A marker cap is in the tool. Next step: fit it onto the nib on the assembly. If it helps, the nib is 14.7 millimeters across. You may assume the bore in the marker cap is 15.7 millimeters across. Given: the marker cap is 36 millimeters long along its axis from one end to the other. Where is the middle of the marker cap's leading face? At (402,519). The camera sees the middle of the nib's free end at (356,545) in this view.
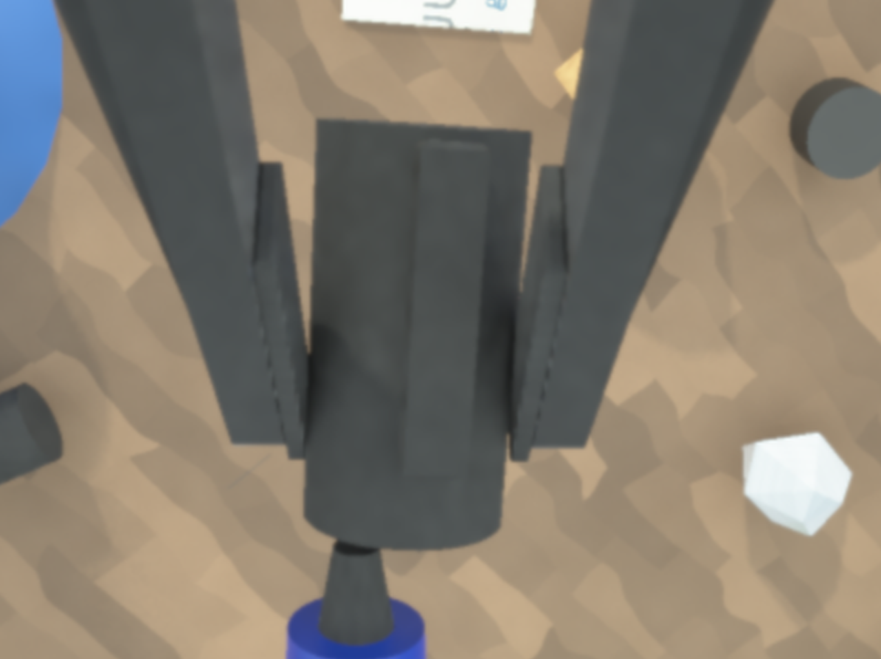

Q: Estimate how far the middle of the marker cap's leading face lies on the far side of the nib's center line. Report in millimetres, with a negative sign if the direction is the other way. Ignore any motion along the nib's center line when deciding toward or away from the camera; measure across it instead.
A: 2
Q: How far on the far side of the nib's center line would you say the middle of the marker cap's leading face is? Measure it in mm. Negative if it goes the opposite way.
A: 2
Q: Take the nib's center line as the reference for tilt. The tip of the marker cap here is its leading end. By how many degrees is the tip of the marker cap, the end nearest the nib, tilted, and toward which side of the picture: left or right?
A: 2.3° to the left
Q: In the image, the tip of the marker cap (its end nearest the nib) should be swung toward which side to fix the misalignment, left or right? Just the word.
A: right
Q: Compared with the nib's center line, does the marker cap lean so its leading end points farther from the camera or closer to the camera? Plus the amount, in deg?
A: 7.7° closer
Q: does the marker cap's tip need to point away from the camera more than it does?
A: yes
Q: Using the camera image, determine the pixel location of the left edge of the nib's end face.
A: (332,545)
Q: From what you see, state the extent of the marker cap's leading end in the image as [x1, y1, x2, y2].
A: [303, 490, 501, 552]
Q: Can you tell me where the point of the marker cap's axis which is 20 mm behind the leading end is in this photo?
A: (414,307)
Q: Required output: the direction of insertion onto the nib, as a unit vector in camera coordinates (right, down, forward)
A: [-0.02, 0.91, 0.42]
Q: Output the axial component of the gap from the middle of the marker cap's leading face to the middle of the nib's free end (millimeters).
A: 2
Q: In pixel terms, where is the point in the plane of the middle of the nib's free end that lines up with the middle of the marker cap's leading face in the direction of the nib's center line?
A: (402,536)
